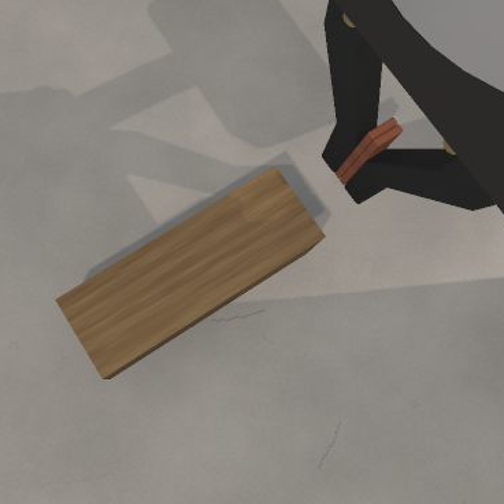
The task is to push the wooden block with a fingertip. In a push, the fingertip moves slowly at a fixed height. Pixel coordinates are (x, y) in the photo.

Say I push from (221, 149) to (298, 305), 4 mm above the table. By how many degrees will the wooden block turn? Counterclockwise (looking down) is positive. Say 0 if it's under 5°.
-58
